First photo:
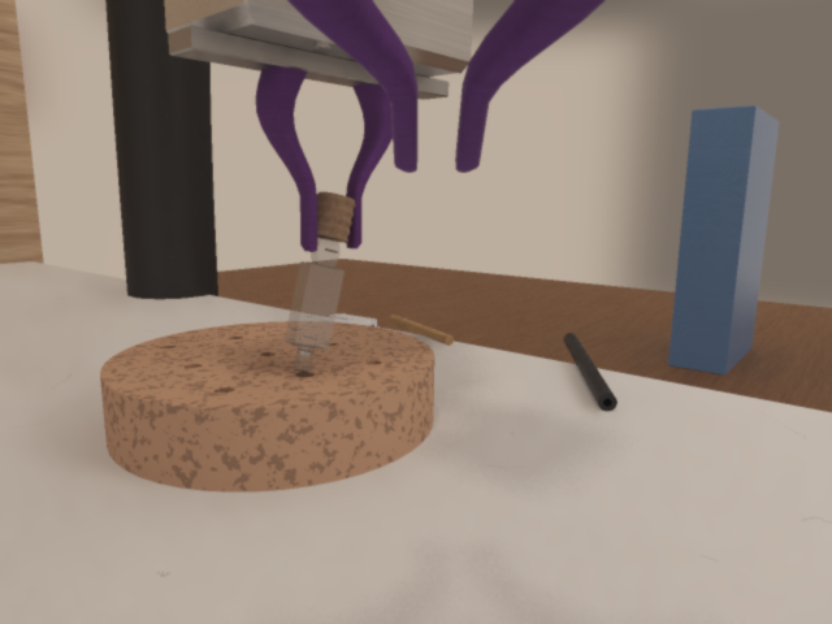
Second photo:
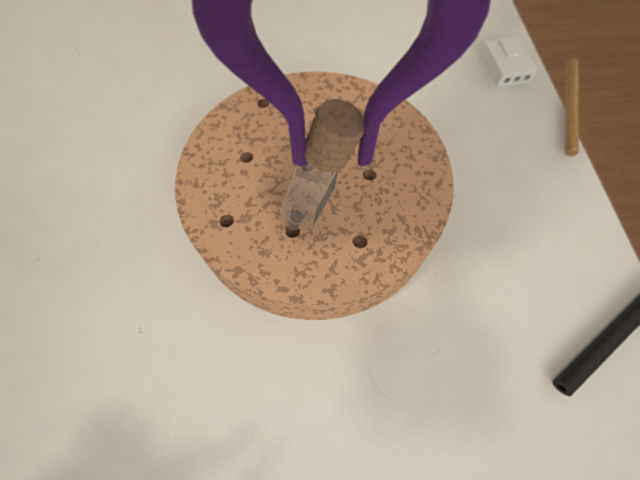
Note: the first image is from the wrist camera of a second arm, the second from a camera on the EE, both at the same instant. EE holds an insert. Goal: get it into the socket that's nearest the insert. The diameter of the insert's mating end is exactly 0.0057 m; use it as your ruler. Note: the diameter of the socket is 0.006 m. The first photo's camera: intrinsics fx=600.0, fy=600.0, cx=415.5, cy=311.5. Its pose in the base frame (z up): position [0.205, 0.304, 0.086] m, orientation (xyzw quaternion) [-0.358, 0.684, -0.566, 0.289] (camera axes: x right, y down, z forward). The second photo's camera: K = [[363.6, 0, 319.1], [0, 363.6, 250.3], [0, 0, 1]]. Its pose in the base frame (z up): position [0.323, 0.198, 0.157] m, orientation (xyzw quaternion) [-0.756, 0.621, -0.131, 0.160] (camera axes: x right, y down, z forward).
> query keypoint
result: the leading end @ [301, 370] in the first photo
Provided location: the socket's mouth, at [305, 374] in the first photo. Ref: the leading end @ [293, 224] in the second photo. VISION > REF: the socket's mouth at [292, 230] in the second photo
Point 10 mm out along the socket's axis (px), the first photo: [304, 346]
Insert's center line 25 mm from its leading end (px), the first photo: [316, 298]
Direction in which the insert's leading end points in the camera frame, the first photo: [-0.20, 0.98, -0.01]
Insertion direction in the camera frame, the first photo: [-0.01, 0.98, 0.19]
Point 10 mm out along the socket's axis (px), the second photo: [290, 218]
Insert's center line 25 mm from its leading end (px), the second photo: [308, 191]
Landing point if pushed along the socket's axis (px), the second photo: [293, 225]
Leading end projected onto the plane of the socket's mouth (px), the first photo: [301, 373]

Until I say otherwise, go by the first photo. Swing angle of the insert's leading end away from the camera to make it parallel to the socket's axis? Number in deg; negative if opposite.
9

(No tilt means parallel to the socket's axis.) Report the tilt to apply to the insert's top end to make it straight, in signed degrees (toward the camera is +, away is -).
+9°

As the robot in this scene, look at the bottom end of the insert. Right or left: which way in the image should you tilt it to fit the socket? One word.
right

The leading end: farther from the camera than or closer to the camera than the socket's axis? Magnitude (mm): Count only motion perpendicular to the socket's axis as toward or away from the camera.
2.0 mm farther

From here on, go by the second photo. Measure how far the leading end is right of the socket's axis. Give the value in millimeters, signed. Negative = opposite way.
0.6

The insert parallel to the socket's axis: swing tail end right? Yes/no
No

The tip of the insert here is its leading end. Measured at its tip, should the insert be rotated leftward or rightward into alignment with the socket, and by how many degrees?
Rightward, 16°
